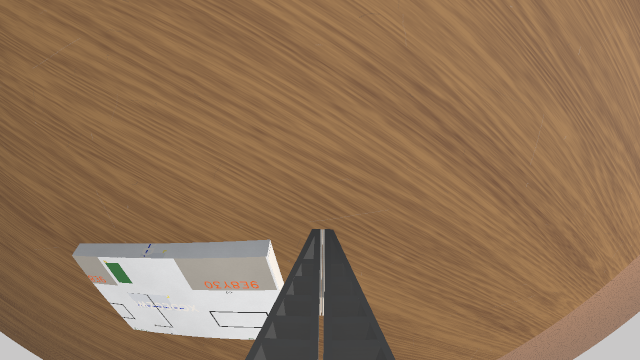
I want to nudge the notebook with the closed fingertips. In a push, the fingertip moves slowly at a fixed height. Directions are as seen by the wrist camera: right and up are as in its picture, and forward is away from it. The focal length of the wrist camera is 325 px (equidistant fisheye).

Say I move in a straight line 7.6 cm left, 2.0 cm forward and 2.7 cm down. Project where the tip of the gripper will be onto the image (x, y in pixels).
(185, 276)

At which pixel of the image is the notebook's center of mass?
(183, 296)

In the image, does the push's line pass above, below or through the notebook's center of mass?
Above it

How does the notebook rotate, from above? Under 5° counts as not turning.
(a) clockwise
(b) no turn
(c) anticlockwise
c
